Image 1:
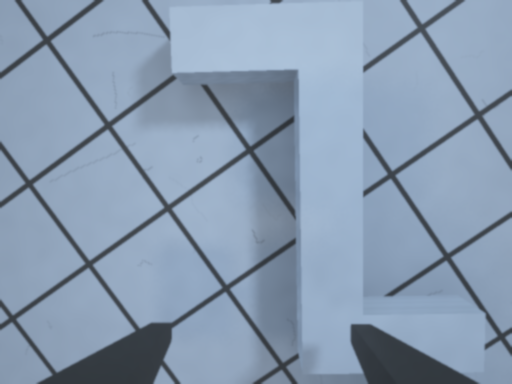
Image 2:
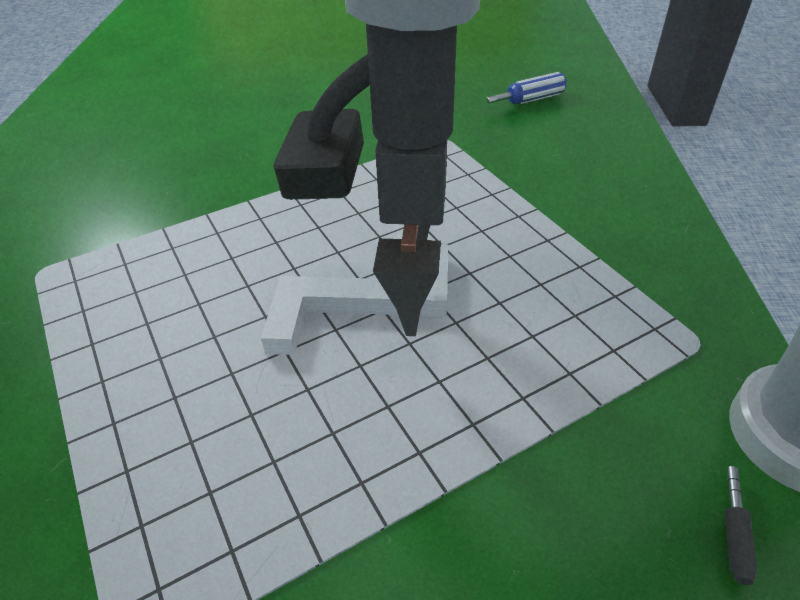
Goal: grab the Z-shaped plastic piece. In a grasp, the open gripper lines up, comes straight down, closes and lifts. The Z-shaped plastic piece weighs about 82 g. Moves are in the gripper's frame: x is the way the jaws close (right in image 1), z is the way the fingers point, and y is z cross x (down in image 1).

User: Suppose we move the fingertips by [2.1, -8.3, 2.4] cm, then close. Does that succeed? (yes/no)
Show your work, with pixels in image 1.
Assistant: Open fingertips: [237, 95] and [392, 95]
Their height above the table: 0.7 cm
Way in: clear.
The fingers overlap it by 1.1 cm from their tips.
Width at the pads: 2.2 cm
Once gripped, the pads press on it head-on.
Weight: about 82 g
Center of mass: [326, 193], 3.8 cm horizontally from the middle of where it's gripped
The pads can hold that.
Answer: yes

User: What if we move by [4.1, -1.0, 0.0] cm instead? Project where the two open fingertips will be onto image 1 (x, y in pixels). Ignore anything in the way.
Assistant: [293, 302] and [475, 303]

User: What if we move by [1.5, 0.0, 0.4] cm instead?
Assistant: [216, 325] and [390, 327]

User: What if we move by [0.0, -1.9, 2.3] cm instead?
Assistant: [186, 258] and [336, 258]
